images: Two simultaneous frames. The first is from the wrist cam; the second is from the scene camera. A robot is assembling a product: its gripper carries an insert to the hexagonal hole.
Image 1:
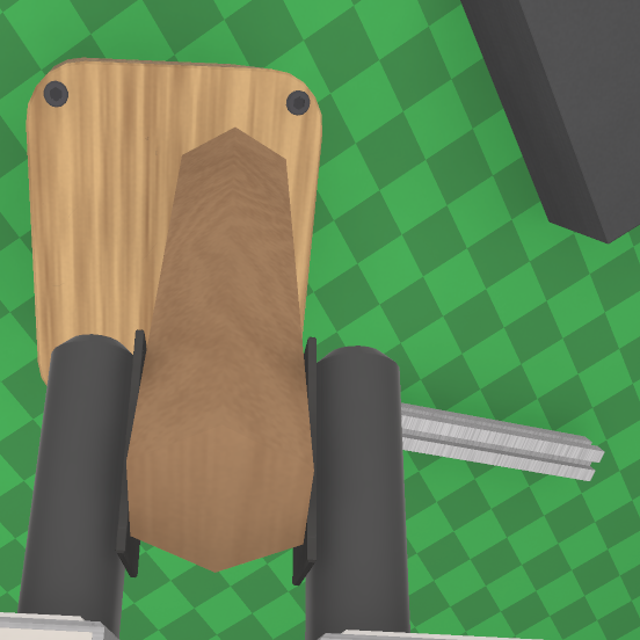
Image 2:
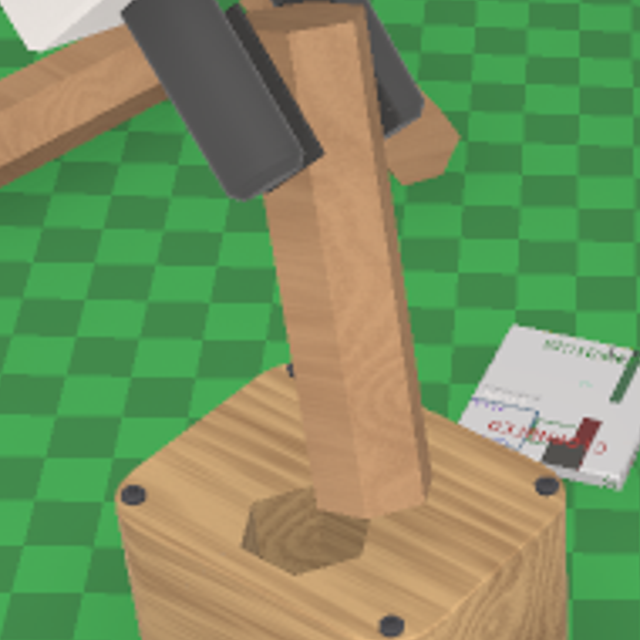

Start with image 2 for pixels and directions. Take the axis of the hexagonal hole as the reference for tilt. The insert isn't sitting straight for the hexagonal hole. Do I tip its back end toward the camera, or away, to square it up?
Toward
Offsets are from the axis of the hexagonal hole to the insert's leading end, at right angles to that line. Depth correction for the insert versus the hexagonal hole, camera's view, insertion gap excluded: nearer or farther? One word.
farther
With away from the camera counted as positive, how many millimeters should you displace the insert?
7.3 mm
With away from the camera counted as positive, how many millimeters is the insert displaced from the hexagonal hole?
-7.3 mm
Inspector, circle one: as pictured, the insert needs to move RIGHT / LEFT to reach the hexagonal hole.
Left
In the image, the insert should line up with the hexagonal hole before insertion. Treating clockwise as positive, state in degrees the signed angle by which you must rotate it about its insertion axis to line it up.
+2°
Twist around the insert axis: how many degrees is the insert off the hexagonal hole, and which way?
2°, counterclockwise
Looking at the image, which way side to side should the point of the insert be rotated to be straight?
Left
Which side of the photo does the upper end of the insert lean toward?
The left.
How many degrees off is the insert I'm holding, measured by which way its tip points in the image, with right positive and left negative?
3°
